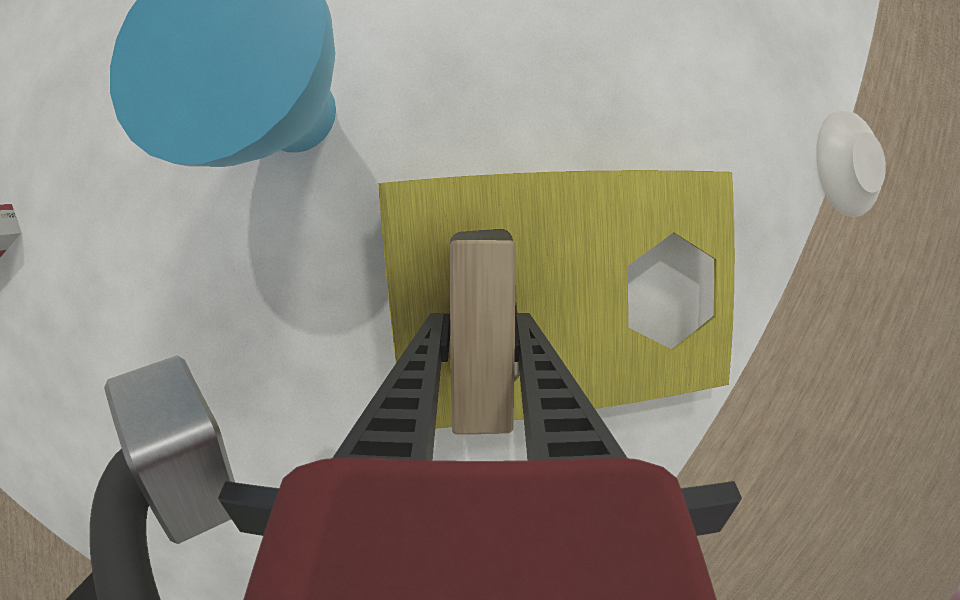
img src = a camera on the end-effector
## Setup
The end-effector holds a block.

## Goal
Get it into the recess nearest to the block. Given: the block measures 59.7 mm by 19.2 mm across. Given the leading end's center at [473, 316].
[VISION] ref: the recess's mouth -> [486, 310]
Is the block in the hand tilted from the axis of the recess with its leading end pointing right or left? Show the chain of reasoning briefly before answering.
Leading end at [473, 316]
50 mm back along its center line: [482, 340]
If it were straight, that would be at [490, 350]
The difference has a component of 7.8 px left
At about 3.3 px/mm, that's 7.8 / 3.3 = 2.4 mm
Its back end leans asin(2.4 / 50) = 3° that way, so its leading end points right
Final answer: Right
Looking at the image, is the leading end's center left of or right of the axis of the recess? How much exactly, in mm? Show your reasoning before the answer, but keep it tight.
Leading end at [473, 316], recess at [486, 310]
Gap along the axis ≈ 4.6 mm
Pushed straight in, it lands at [472, 313]
Its miss has a component of 13.3 px left
Scale that way ≈ 2.4 px/mm
Offset = 13.3 / 2.4 = 5.5 mm
Final answer: 5.5 mm left
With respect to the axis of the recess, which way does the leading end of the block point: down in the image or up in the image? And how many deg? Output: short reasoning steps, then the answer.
Leading end at [473, 316]
50 mm back along its center line: [482, 340]
If it were straight, that would be at [490, 350]
The difference has a component of 10.0 px up in the image
At about 3.2 px/mm, that's 10.0 / 3.2 = 3.1 mm
Its back end leans asin(3.1 / 50) = 4° that way, so its leading end points down in the image
Final answer: 4° down
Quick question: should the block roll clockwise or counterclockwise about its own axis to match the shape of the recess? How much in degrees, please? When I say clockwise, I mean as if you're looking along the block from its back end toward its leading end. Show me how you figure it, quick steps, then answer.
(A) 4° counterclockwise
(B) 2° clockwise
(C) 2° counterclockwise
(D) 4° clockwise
Across its leading end, its midline runs from [452, 316] to [495, 316]
Matched to the recess, that would run from [452, 318] to [495, 314]
So it's rolled about 4° clockwise
Final answer: A
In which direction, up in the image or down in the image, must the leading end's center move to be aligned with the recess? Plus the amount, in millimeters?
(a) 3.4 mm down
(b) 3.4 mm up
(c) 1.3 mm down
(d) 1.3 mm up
d
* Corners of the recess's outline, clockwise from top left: [448, 232], [512, 227], [520, 382], [461, 388]
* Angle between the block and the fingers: 25°
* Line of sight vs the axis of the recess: 13°
